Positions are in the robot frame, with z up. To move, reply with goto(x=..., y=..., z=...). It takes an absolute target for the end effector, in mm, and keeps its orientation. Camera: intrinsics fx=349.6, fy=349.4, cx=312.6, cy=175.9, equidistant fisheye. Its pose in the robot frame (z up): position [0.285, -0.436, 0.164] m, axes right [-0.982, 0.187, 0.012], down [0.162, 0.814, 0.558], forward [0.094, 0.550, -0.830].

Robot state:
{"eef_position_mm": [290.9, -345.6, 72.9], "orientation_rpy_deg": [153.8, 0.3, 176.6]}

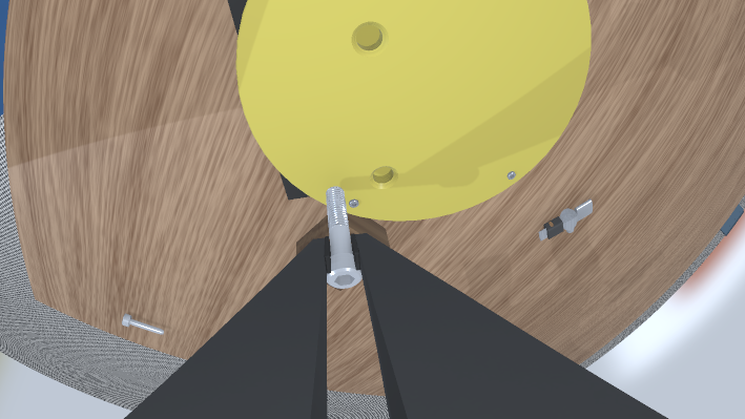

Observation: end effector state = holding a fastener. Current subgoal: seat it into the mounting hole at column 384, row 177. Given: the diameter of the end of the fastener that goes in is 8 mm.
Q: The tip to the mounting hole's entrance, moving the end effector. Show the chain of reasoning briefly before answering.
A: Now at [290.9, -345.6, 72.9]
Move by [-22.2, 0.1, -5.1]
x: 290.9 - 22.2 = 268.7
y: -345.6 + 0.1 = -345.5
z: 72.9 - 5.1 = 67.8
=> goto(x=268.7, y=-345.5, z=67.8)
